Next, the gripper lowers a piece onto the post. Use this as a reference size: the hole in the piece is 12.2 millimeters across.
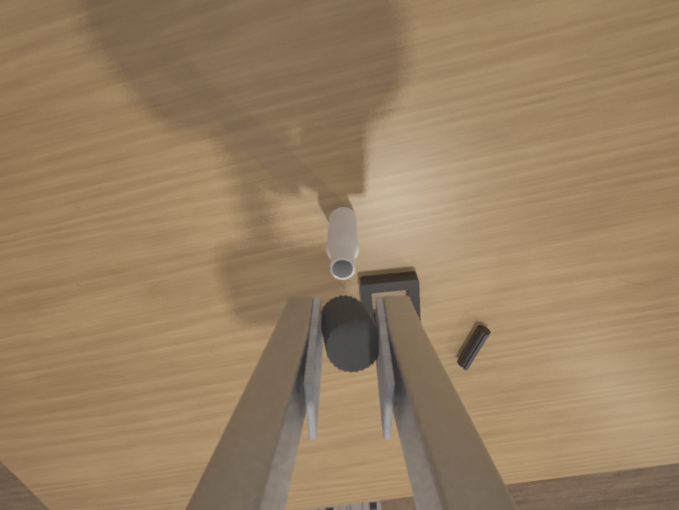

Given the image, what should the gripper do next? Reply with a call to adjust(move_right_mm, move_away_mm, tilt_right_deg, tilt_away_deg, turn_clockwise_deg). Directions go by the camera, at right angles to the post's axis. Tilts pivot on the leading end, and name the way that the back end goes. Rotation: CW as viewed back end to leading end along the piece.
adjust(-0.5, -5.1, -8, 15, 0)
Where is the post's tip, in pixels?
[342, 269]
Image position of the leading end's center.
[343, 318]
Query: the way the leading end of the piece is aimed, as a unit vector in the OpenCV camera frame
[-0.14, -0.22, 0.96]
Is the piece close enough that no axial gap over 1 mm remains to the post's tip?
No
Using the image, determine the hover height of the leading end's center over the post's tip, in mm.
26.9
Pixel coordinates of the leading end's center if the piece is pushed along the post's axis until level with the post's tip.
[343, 279]
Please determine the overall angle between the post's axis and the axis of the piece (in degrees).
17
